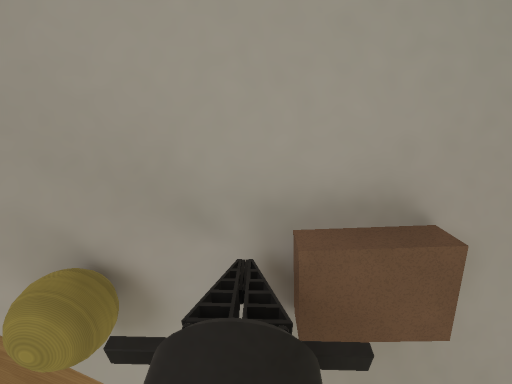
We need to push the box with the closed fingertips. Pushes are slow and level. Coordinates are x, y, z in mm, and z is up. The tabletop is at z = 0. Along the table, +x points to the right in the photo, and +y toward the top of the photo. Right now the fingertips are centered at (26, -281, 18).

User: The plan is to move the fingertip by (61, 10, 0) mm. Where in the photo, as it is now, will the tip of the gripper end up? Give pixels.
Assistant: (355, 252)

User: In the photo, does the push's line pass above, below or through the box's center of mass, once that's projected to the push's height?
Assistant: Above it

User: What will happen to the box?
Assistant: It slides, and turns clockwise by about 20° (seen from above).
